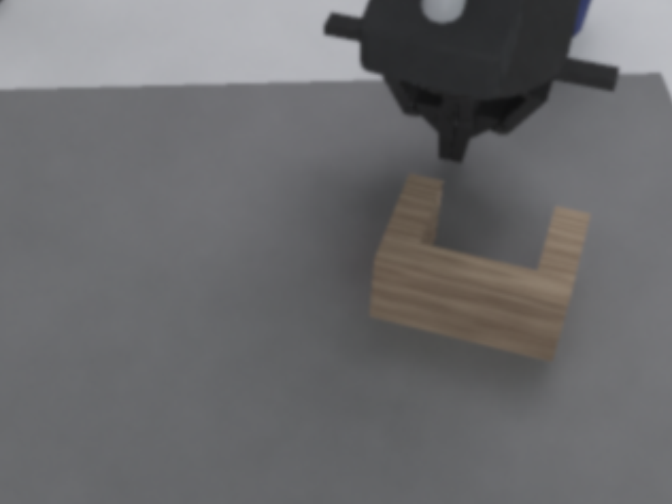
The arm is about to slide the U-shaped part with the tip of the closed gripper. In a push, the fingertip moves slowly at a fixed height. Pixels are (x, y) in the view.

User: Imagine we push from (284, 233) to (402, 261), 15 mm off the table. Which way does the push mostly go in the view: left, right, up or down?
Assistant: right

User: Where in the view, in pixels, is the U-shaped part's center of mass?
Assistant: (476, 275)

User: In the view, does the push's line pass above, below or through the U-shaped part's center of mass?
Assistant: Through it

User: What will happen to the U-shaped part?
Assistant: It slides along with almost no turn.
